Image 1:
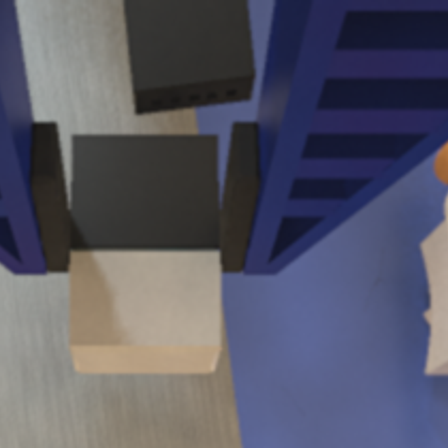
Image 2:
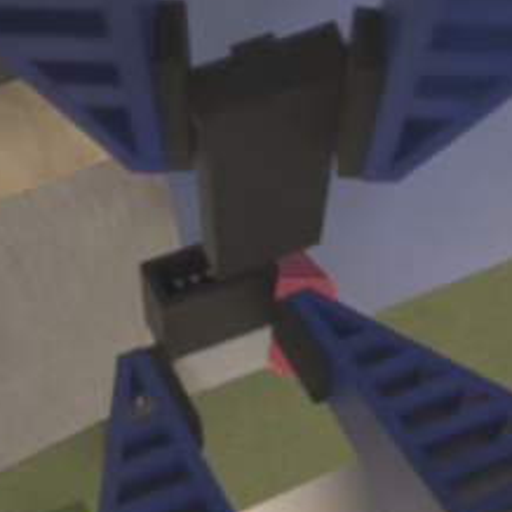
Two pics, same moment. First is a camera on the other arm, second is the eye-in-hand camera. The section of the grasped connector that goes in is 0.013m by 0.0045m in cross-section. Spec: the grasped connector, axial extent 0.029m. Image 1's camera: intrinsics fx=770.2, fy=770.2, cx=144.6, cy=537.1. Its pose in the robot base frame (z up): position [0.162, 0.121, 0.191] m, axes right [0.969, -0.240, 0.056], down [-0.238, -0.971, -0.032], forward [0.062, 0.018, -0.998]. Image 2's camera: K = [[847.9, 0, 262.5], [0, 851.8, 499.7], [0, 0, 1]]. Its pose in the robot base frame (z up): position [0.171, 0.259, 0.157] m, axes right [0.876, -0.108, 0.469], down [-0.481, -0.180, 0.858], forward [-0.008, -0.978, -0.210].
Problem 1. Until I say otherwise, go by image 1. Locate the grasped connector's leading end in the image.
(194, 97)

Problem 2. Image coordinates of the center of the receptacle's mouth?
(145, 155)

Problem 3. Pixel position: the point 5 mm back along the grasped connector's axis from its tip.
(189, 52)

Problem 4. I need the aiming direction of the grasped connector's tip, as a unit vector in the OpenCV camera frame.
[0.11, 0.99, -0.01]

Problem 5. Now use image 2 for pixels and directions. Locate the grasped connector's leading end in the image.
(262, 247)

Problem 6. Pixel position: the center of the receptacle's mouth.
(209, 265)

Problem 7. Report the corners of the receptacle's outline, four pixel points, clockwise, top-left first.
(151, 267), (250, 234), (266, 262), (167, 297)

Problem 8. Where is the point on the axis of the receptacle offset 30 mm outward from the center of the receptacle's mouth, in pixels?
(212, 54)

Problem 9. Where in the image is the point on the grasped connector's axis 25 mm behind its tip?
(266, 101)

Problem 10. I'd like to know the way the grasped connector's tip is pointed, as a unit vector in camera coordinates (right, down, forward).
[-0.02, 0.23, 0.97]

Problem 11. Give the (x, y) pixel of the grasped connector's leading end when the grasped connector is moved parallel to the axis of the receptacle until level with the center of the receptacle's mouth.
(259, 271)

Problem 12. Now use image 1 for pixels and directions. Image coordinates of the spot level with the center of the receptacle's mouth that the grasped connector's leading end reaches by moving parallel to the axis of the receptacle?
(194, 137)

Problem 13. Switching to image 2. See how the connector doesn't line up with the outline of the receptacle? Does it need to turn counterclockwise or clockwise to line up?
counterclockwise

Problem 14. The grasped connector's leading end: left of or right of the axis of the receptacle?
right

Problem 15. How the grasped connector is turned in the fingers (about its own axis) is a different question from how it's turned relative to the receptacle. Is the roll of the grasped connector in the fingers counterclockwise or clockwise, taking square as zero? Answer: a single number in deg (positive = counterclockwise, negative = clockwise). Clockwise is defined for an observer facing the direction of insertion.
24

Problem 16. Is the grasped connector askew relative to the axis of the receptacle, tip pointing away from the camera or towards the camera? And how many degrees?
away, 9°

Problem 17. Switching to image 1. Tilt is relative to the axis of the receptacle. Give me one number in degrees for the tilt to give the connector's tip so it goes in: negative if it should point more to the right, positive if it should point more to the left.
+6°

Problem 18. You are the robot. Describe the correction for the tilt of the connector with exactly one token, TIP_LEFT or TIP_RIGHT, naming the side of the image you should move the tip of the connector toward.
TIP_LEFT
